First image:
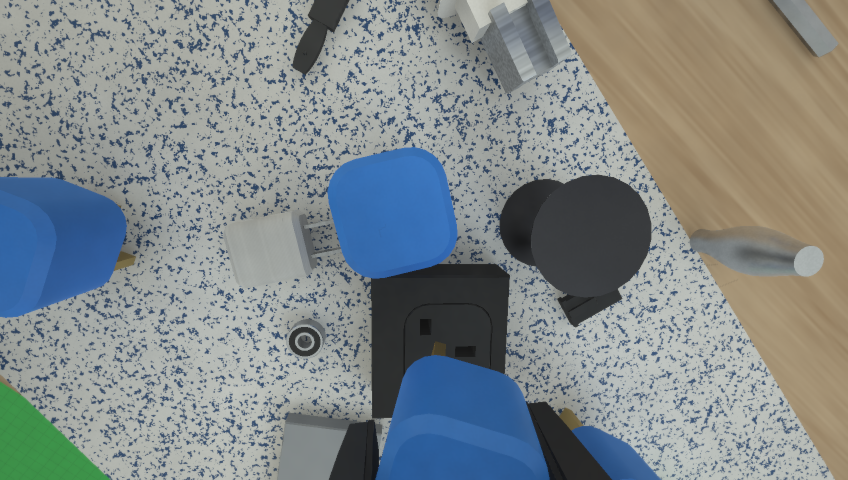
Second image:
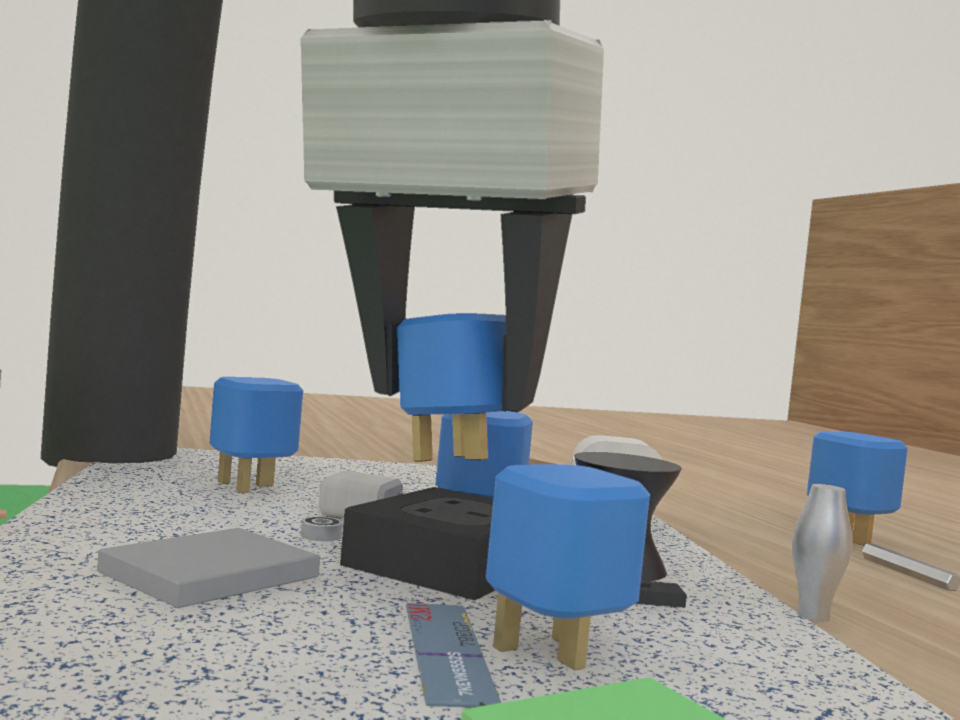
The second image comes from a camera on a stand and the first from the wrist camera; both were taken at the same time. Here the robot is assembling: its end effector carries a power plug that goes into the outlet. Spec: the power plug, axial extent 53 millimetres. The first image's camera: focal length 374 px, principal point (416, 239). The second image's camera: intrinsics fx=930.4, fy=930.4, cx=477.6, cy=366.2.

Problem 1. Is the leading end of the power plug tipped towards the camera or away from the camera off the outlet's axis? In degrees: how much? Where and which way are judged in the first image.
3 degrees away

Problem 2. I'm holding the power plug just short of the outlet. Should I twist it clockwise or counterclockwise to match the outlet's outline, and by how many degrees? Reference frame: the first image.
Counterclockwise, 14 degrees.

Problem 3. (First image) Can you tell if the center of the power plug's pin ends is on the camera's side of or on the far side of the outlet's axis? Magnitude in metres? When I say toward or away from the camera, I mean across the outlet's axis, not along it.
0.0030 m to the far side
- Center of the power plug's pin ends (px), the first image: (455, 384)
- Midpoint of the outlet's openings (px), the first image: (447, 351)
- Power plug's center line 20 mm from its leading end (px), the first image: (455, 417)
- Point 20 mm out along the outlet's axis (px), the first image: (455, 376)
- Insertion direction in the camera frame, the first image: [-0.06, -0.15, 0.99]
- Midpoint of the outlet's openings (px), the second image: (460, 510)
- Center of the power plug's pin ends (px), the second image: (461, 459)
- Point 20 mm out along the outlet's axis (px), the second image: (465, 458)
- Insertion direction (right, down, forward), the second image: [-0.09, 0.99, 0.06]
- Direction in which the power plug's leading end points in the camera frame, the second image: [0.04, 1.00, -0.03]
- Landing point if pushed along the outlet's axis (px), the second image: (456, 511)
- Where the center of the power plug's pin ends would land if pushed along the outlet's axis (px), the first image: (447, 358)

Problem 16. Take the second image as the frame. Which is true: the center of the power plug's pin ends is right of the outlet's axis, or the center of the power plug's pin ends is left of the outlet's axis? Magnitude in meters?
0.0014 m left

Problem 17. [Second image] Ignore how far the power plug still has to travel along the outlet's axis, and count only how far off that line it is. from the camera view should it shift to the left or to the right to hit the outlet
to the right
